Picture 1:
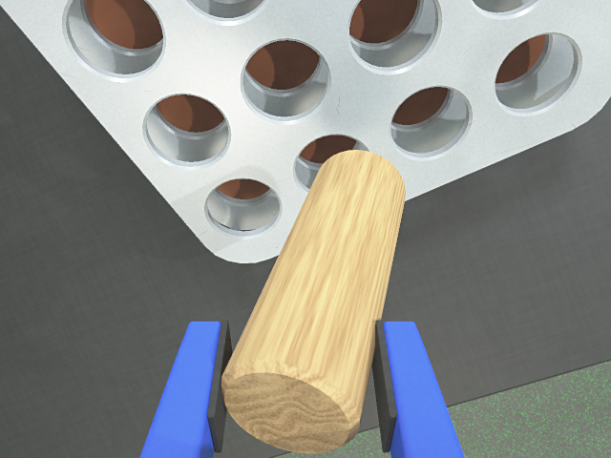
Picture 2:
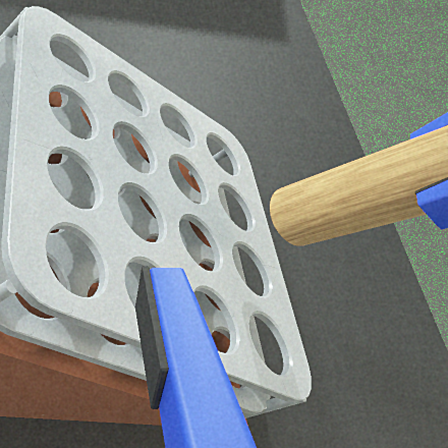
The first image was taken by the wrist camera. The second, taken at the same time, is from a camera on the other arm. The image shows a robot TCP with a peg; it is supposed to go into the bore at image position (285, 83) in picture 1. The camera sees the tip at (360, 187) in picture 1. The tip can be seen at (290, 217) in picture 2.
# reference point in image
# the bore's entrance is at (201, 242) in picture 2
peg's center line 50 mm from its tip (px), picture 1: (323, 298)
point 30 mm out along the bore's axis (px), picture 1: (292, 128)
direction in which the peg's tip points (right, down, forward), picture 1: [0.26, -0.58, 0.77]
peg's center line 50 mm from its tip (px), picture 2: (390, 185)
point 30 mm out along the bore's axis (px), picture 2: (254, 213)
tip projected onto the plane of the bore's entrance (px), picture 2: (235, 245)
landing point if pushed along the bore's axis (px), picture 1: (345, 137)
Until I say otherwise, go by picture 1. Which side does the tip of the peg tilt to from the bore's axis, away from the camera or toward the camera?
away
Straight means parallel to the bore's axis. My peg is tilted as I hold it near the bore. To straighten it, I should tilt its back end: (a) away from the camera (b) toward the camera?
a
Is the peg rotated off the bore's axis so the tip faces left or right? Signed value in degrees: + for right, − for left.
18.9
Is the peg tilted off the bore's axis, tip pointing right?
yes
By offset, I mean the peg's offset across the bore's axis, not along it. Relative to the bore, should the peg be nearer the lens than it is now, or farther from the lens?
Nearer
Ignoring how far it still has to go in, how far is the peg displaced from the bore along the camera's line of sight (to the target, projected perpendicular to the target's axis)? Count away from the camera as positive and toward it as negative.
+24.9 mm
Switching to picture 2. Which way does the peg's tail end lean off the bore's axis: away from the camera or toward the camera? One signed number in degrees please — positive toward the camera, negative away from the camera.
18.6
